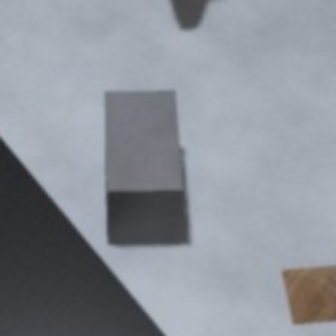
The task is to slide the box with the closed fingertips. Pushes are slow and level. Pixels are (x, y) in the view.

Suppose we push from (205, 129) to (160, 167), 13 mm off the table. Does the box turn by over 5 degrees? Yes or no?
Yes
